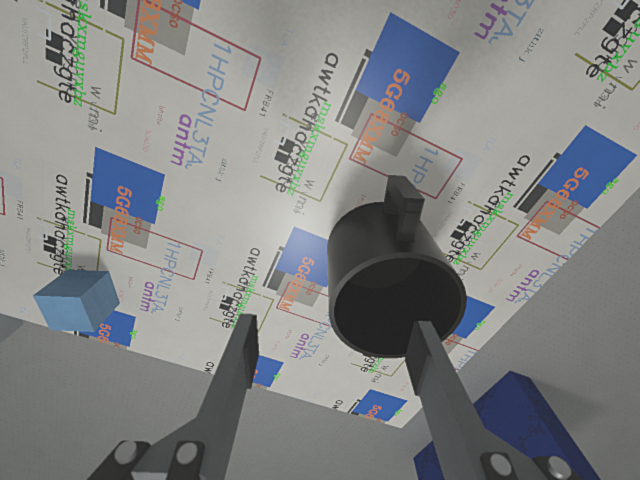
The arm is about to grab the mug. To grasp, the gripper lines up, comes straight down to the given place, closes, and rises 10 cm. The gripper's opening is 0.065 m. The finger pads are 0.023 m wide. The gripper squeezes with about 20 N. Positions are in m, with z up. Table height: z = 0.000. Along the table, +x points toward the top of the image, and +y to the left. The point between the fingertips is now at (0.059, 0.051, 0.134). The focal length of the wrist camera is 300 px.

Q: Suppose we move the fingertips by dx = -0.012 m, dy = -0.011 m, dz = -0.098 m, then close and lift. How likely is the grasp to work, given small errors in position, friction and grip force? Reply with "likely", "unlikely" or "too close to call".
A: likely

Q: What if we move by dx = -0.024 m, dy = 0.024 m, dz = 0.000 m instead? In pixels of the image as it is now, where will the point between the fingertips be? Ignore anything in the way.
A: (282, 374)

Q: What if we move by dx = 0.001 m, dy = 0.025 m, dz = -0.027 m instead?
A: (282, 295)

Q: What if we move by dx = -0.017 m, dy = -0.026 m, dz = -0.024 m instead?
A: (380, 327)
